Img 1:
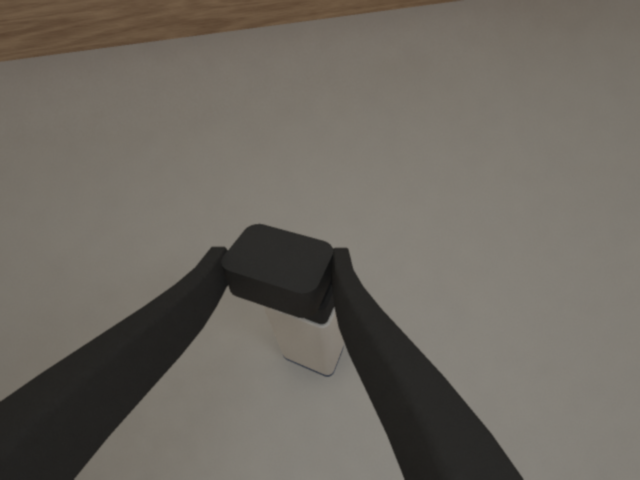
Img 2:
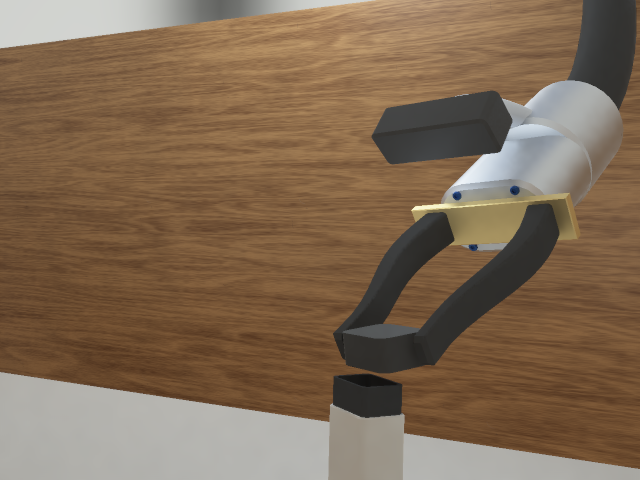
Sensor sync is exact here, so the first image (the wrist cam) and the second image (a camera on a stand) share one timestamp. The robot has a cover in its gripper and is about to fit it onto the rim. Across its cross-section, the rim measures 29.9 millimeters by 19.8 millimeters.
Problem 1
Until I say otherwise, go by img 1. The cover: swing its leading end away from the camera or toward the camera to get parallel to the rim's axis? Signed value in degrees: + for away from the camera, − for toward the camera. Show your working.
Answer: Leading end at (281, 281)
10 mm back along its center line: (279, 263)
If it were straight, that would be at (277, 266)
The difference has a component of 2.0 px away from the camera
At about 2.3 px/mm, that's 2.0 / 2.3 = 0.9 mm
Its top leans asin(0.9 / 10) = 5° that way, so its leading end points toward the camera
=> +5
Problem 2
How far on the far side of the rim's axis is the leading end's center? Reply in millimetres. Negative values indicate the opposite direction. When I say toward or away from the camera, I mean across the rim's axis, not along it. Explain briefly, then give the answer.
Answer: Img 1: leading end at (281, 281), rim at (299, 279)
Img 2: leading end at (385, 364), rim at (367, 380)
Let g be the gap along the axis, d the offset away from img 1's camera, and s the offset to the right in img 1
s ≈ -7.0 mm
In img 1 it looks 0.5 mm out along the axis: 0.54 g + 0.84 d + 0.04 s = 0.5
In img 2 it looks 7.2 mm out along the axis: 0.98 g - 0.17 d + 0.07 s = 7.2
Solving: g = 7.2 mm, d = -3.7 mm
=> -3.7
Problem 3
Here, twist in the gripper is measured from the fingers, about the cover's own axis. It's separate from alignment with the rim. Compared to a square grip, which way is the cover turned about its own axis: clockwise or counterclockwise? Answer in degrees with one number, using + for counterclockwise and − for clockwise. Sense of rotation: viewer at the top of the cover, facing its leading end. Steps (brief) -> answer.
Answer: Across its leading end, its midline runs from (241, 268) to (324, 295)
Square in the fingers, that would run from (235, 281) to (327, 281)
So it's rolled about 21° clockwise
=> -21
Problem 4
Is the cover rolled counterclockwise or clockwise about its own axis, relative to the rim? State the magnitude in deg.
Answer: counterclockwise, 3°
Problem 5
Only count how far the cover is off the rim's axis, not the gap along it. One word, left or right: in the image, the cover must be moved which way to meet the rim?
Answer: right
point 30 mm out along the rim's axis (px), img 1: (290, 230)
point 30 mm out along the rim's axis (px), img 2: (368, 311)
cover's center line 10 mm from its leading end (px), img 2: (383, 341)
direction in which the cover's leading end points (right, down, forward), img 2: [0.10, 0.99, 0.05]
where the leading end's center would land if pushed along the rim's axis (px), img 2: (385, 380)
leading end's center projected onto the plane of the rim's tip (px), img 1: (284, 291)
